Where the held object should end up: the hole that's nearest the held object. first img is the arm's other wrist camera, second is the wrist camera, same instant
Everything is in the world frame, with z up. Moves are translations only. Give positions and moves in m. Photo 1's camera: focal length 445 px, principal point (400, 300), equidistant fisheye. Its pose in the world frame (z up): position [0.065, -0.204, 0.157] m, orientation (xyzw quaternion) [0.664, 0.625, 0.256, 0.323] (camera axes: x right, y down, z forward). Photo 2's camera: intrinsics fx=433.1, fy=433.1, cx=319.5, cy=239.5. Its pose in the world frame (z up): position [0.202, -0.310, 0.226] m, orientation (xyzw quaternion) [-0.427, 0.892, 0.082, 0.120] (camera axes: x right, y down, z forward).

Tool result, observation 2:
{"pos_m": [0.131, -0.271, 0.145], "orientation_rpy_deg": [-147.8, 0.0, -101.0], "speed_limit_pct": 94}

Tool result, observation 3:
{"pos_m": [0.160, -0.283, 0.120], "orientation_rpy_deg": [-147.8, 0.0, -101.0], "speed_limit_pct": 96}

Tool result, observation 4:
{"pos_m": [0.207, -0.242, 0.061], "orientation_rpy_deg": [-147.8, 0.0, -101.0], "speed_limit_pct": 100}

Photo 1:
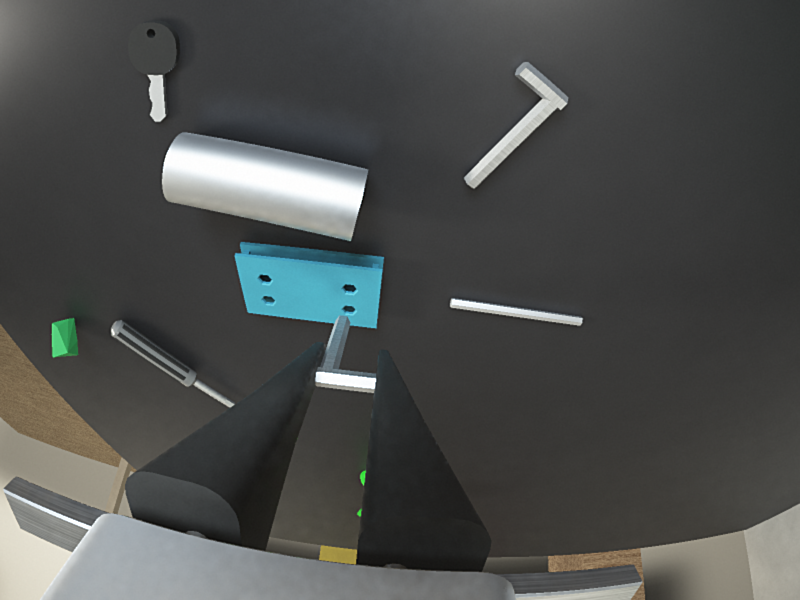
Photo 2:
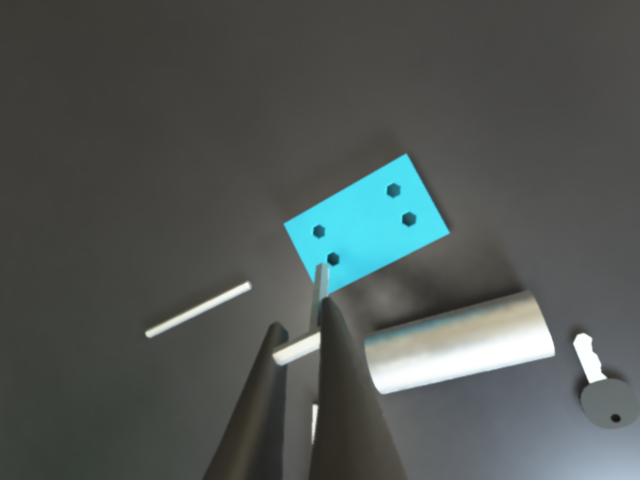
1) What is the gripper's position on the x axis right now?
0.207 m
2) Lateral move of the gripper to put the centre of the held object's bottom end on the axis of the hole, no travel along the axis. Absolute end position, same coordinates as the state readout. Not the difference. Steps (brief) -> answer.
Now at [0.207, -0.242, 0.061]
Move by [0.003, -0.001, 0.000]
x: 0.207 + 0.003 = 0.210
y: -0.242 - 0.001 = -0.243
z: 0.061 + 0.000 = 0.061
Answer: [0.210, -0.243, 0.061]
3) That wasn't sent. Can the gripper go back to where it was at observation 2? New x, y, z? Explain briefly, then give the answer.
Now at [0.207, -0.242, 0.061]
Move by [-0.076, -0.029, 0.084]
x: 0.207 - 0.076 = 0.131
y: -0.242 - 0.029 = -0.271
z: 0.061 + 0.084 = 0.145
Answer: [0.131, -0.271, 0.145]
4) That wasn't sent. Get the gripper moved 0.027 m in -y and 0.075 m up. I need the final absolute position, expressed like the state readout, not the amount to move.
[0.207, -0.269, 0.136]
